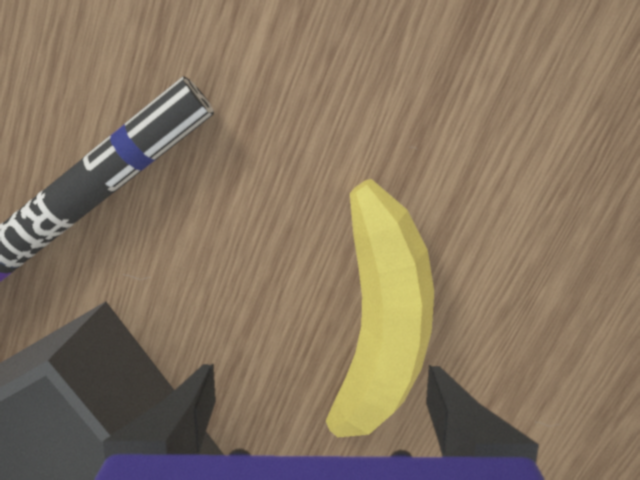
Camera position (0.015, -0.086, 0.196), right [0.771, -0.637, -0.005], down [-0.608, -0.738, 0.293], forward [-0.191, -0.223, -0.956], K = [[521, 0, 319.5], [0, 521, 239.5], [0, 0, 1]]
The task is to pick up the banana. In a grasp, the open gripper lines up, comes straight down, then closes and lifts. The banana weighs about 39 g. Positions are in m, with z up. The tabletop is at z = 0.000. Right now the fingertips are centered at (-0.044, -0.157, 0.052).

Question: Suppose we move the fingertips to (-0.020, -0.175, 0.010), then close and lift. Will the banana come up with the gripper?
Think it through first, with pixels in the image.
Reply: Open fingertips: (313, 319) and (484, 320)
Their height above the table: 0.010 m
Way in: clear.
The fingers overlap it by 0.014 m from their tips.
Width at the pads: 0.027 m
Once gripped, the pads press on it about 5° from head-on.
Weight: about 39 g
Center of mass: (385, 326), 0.004 m horizontally from the middle of where it's gripped
The pads can hold that.
Answer: Yes
